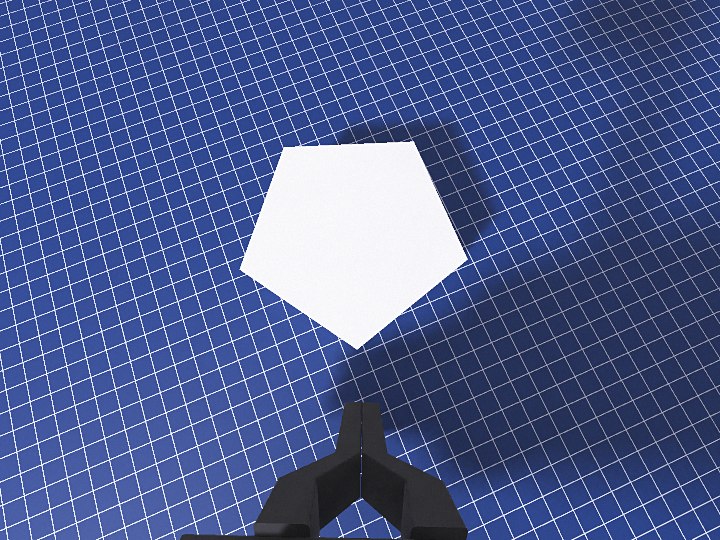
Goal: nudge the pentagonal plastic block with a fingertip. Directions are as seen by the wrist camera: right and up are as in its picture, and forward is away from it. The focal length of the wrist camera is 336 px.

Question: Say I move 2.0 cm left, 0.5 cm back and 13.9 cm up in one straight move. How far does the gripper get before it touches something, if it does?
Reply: About 2.1 cm

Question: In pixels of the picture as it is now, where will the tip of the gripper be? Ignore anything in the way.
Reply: (306, 58)

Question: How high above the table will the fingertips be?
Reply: 4.6 cm

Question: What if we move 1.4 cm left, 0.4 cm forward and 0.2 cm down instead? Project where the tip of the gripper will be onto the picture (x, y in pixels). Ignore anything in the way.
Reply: (326, 424)

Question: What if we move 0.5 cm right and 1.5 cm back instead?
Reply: (376, 443)

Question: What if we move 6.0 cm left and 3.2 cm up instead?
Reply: (207, 342)
